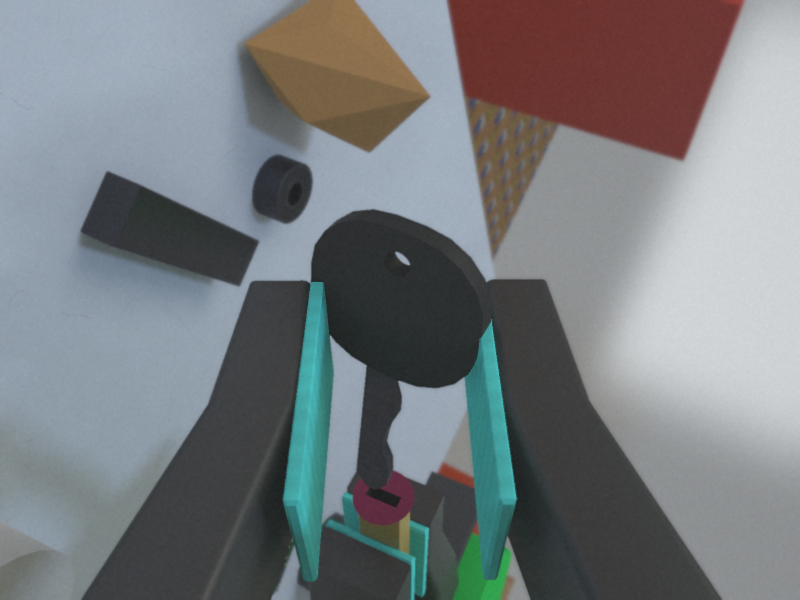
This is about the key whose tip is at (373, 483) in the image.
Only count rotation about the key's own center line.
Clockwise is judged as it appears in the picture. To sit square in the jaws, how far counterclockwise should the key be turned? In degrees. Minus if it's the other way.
28
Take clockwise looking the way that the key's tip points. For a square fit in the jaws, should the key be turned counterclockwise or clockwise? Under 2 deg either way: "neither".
Counterclockwise
